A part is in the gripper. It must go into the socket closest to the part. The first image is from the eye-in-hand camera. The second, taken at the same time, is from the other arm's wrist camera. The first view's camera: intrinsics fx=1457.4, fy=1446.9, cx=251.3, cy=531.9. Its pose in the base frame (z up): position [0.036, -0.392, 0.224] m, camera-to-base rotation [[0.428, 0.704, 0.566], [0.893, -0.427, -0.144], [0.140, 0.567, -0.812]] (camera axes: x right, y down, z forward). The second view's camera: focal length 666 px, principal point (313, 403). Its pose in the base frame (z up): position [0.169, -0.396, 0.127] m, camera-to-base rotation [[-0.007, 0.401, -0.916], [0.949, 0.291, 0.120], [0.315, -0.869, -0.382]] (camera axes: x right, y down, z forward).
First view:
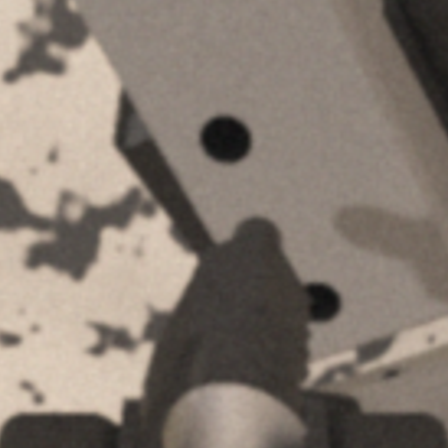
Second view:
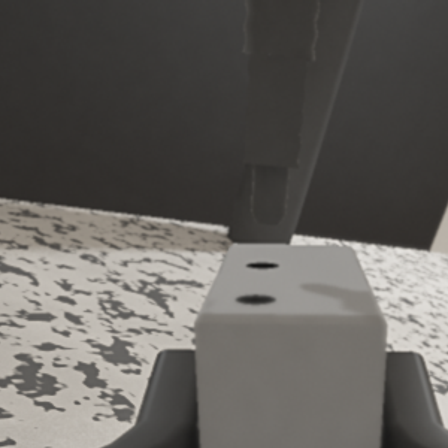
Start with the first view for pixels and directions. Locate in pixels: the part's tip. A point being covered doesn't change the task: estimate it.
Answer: (257, 231)
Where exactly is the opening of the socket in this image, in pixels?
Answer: (225, 139)
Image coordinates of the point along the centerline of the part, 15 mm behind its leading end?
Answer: (250, 336)
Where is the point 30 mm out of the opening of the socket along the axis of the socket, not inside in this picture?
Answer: (163, 344)
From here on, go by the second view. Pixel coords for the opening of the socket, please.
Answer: (262, 265)
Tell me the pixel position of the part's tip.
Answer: (267, 221)
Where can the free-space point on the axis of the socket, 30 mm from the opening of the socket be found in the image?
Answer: (259, 5)
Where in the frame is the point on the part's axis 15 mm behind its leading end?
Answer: (277, 85)
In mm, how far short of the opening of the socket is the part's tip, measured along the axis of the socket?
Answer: 6.5 mm
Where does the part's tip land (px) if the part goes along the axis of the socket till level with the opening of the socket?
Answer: (268, 275)
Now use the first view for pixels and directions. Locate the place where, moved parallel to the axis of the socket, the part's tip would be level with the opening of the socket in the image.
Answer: (267, 192)
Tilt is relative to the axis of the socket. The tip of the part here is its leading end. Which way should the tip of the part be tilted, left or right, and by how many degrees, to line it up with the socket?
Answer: Right, 5 degrees
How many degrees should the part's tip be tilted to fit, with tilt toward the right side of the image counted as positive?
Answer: 5°
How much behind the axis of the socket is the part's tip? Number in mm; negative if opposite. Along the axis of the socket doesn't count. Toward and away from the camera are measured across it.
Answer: 3.7
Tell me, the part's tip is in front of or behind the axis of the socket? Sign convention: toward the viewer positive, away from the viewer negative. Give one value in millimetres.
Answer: -3.7
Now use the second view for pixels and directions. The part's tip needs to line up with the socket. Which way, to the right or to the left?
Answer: left
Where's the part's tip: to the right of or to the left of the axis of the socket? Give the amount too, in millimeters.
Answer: 0.7 mm right
